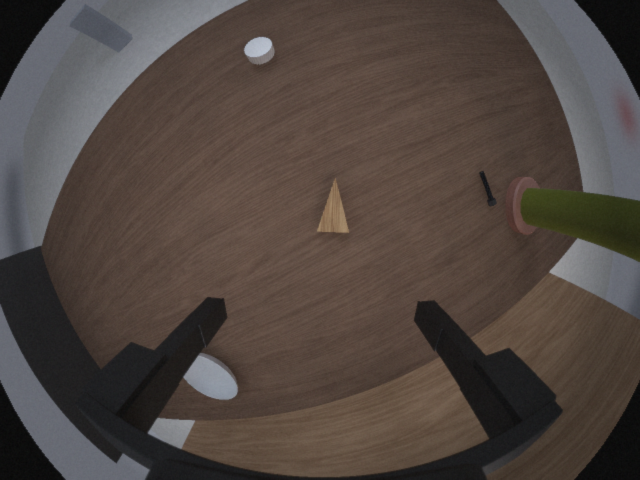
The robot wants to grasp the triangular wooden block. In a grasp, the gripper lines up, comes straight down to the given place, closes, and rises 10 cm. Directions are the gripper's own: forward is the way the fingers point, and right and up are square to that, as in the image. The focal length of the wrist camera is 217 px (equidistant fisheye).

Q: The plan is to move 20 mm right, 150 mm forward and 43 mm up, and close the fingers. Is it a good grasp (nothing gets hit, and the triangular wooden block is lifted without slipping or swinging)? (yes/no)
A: yes

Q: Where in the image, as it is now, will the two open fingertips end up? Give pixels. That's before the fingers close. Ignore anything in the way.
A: [295, 207] and [382, 209]

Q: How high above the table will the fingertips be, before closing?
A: 5 mm
